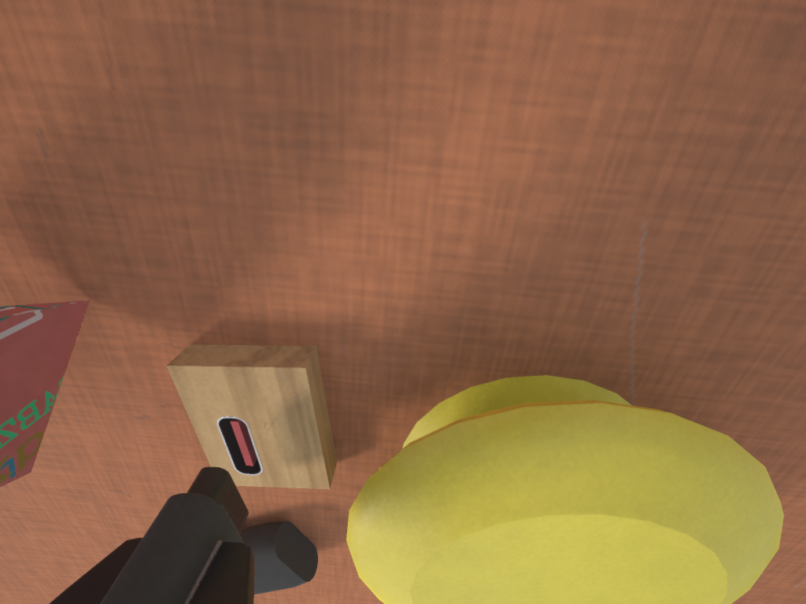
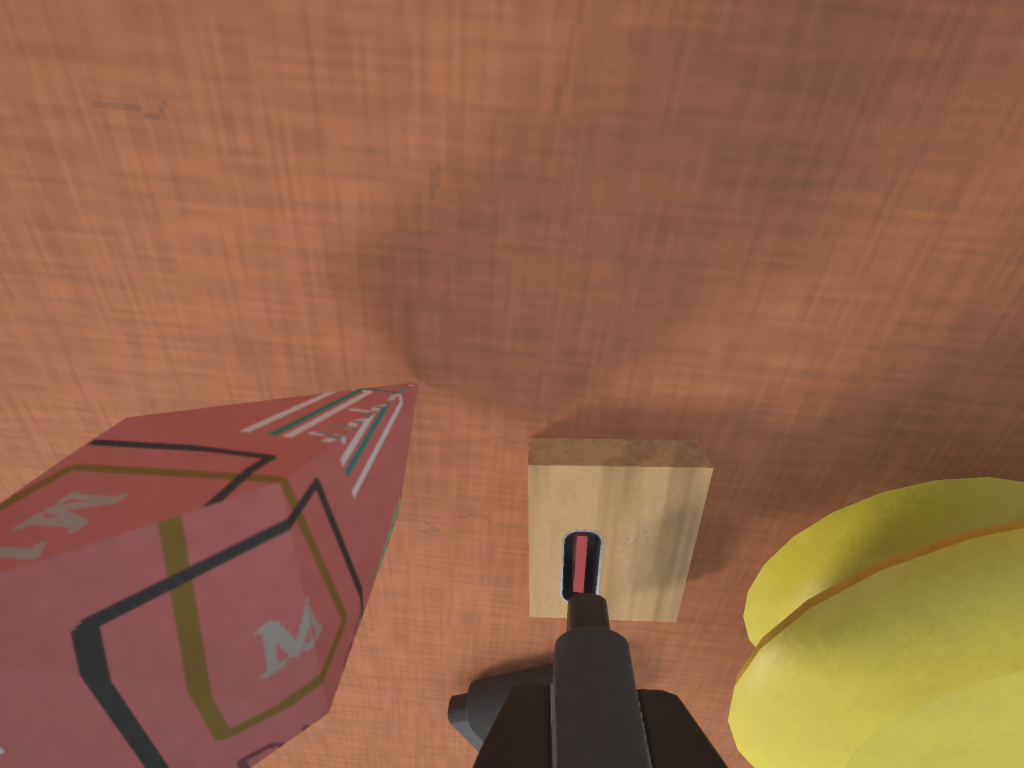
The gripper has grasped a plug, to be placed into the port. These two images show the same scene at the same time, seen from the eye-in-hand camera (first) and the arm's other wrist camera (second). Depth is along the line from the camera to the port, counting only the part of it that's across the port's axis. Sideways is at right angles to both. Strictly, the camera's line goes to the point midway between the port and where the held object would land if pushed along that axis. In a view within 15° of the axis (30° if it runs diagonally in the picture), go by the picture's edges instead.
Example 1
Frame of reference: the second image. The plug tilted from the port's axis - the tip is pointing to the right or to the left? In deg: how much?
Right, 1°
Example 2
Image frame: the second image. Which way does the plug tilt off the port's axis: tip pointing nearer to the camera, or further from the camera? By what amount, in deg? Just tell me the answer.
Nearer, 4°
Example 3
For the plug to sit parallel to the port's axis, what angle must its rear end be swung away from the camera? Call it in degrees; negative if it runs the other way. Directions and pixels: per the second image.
-4
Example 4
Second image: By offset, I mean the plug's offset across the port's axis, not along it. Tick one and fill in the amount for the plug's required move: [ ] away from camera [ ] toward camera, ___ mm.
Toward camera, 3.8 mm
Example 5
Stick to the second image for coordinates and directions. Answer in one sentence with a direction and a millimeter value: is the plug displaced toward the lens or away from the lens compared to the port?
It is displaced 3.8 mm away from the lens.
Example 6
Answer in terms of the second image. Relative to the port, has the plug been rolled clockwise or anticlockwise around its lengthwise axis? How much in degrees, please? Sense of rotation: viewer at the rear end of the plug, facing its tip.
0°
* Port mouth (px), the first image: (240,447)
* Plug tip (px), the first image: (226,492)
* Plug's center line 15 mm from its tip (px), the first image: (184,573)
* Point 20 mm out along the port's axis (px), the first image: (188,537)
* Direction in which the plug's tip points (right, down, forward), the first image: [0.06, -0.51, 0.86]
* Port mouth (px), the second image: (580,568)
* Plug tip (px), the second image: (584,625)
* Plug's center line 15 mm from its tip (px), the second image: (593,729)
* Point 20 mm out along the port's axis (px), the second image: (592,683)
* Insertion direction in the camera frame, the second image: [0.06, -0.46, 0.89]
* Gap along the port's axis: 8.7 mm
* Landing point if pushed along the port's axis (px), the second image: (580,582)
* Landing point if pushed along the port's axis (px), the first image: (245,458)
